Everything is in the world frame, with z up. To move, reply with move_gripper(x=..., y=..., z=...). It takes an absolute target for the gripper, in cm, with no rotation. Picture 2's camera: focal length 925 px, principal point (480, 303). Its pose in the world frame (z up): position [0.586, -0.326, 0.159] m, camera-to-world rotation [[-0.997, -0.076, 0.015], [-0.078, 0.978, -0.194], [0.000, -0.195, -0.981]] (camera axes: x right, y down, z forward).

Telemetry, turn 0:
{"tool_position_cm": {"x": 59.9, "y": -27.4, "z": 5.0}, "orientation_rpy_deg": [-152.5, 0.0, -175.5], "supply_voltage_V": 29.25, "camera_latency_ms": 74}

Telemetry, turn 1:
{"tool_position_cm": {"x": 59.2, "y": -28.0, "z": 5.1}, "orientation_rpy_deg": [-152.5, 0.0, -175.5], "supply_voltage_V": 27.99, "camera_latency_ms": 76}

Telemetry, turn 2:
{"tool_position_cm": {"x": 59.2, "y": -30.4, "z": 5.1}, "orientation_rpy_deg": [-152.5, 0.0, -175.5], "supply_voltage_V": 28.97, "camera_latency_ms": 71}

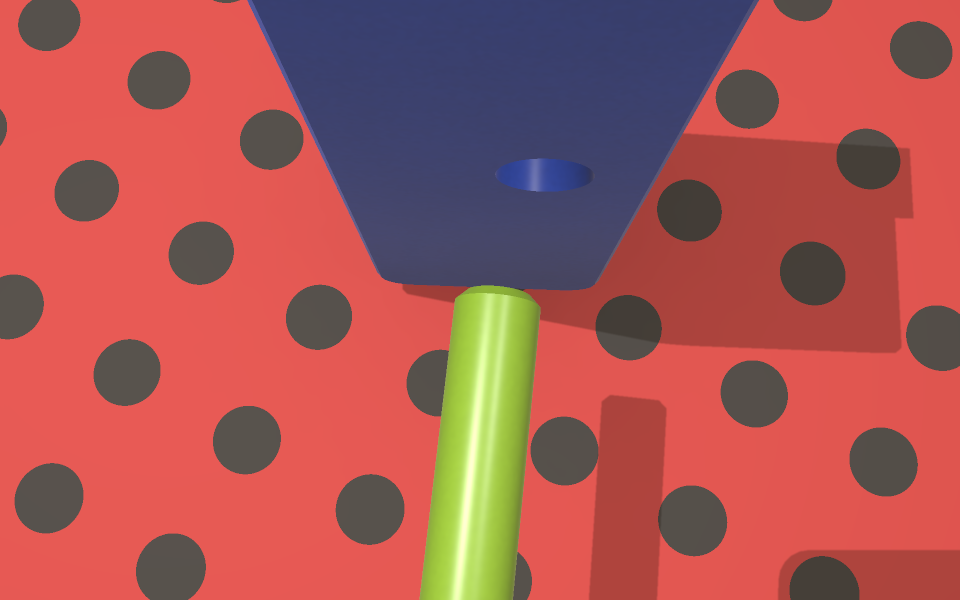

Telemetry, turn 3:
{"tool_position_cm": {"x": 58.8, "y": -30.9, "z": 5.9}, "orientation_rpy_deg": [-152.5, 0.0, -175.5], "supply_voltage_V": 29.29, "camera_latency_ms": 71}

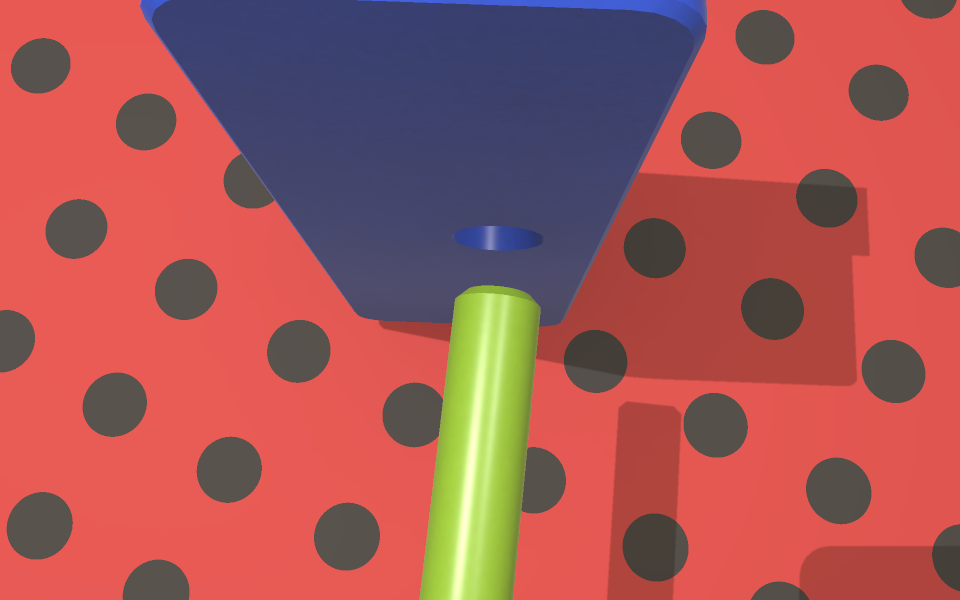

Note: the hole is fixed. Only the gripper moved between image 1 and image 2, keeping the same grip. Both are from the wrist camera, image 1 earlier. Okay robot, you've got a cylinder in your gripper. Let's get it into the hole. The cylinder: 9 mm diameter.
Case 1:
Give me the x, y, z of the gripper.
{"x": 58.8, "y": -30.9, "z": 5.9}
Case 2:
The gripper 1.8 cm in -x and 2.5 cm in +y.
move_gripper(x=57.0, y=-28.4, z=5.9)
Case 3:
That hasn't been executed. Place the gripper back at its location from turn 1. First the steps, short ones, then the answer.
Now at {"x": 58.8, "y": -30.9, "z": 5.9}
Move by {"x": 0.4, "y": 2.9, "z": -0.8}
x: 58.8 + 0.4 = 59.2
y: -30.9 + 2.9 = -28.0
z: 5.9 - 0.8 = 5.1
Final answer: move_gripper(x=59.2, y=-28.0, z=5.1)
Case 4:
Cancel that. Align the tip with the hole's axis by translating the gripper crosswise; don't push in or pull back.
move_gripper(x=58.8, y=-30.9, z=5.5)
